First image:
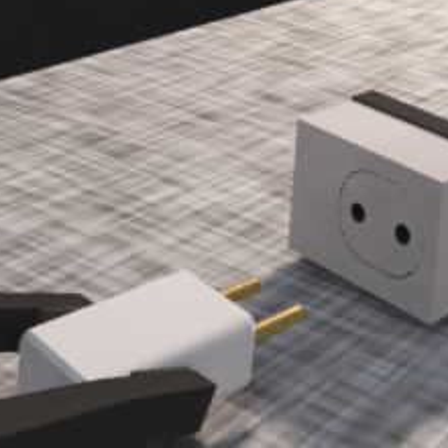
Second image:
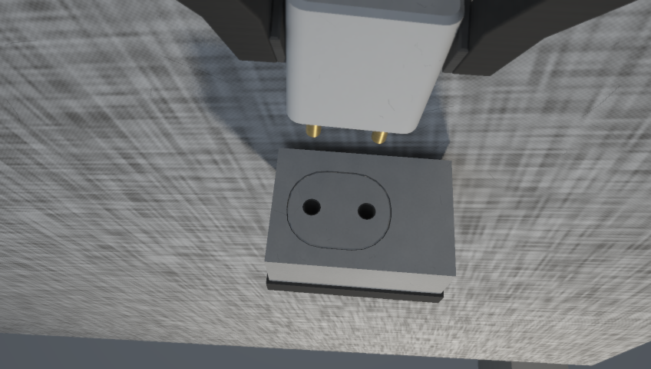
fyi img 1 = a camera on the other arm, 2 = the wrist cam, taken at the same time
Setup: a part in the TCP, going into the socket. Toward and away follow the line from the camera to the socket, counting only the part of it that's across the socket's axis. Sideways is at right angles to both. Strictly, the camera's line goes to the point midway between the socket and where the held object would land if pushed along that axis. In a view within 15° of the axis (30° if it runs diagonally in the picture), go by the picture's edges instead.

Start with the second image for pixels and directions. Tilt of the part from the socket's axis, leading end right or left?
left
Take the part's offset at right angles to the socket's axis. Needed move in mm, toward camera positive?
8 mm
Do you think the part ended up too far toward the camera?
No
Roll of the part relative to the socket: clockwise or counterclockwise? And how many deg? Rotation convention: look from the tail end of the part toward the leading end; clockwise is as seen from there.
0°
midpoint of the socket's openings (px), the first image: (379, 223)
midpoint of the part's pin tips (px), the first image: (277, 297)
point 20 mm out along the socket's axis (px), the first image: (326, 247)
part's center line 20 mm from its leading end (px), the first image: (209, 328)
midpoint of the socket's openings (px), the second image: (339, 209)
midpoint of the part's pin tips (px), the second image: (345, 134)
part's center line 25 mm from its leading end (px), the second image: (356, 82)
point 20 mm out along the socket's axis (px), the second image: (342, 183)
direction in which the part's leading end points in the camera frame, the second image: [-0.07, 0.43, 0.90]
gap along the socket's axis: 36 mm
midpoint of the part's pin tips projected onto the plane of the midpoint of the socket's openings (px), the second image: (340, 187)
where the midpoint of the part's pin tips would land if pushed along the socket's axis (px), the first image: (378, 249)
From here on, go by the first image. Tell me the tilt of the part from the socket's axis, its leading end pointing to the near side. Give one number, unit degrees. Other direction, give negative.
2
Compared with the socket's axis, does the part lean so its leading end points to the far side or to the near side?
near side
